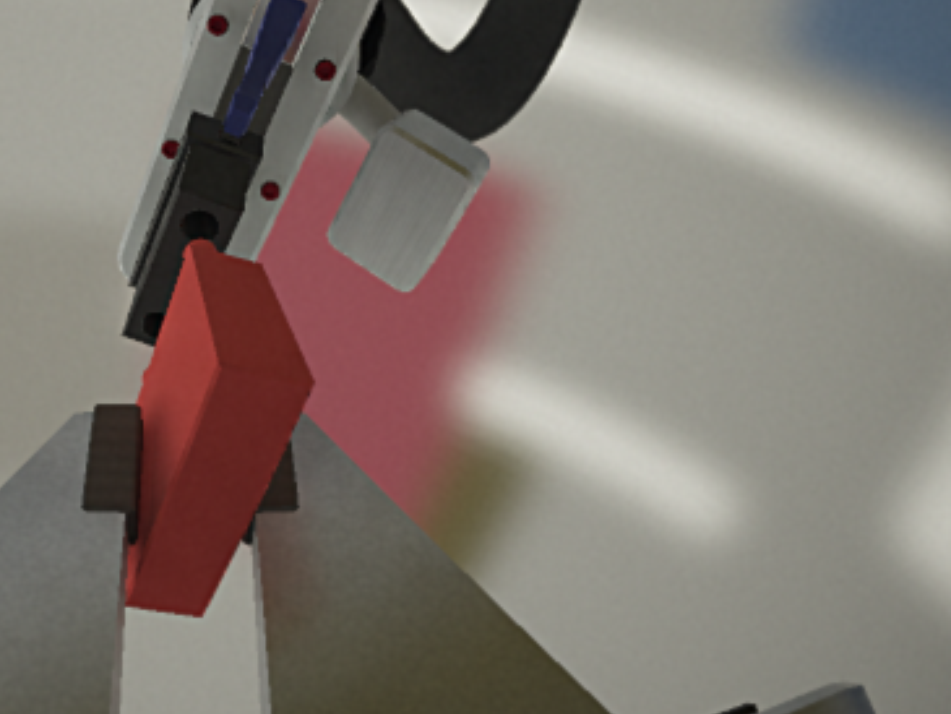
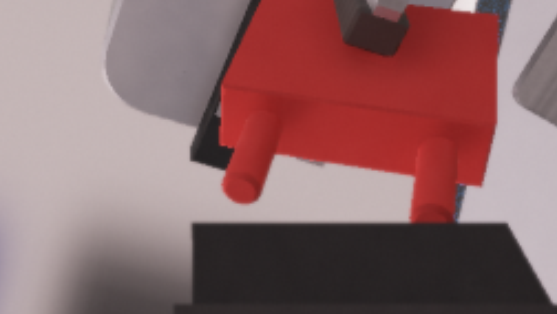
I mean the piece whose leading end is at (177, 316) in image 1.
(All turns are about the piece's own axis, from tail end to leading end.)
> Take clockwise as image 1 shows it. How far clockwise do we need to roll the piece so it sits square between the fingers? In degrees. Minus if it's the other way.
-18
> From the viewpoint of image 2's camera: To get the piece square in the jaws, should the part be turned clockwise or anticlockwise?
clockwise
